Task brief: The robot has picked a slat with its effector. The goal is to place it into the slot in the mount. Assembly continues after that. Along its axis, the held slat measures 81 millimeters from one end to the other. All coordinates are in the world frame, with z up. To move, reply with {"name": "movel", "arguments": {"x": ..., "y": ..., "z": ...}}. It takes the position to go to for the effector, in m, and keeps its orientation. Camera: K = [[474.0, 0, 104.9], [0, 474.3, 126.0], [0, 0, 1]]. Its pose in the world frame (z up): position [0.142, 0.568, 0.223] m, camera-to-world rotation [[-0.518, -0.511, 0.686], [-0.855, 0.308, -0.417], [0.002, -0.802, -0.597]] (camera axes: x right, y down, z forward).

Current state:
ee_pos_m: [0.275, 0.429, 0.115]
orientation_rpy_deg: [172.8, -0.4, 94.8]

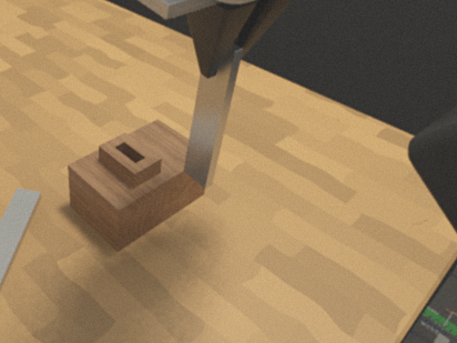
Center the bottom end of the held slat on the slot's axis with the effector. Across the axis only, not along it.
{"name": "movel", "arguments": {"x": 0.315, "y": 0.446, "z": 0.115}}
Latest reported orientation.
[172.8, -0.4, 94.8]
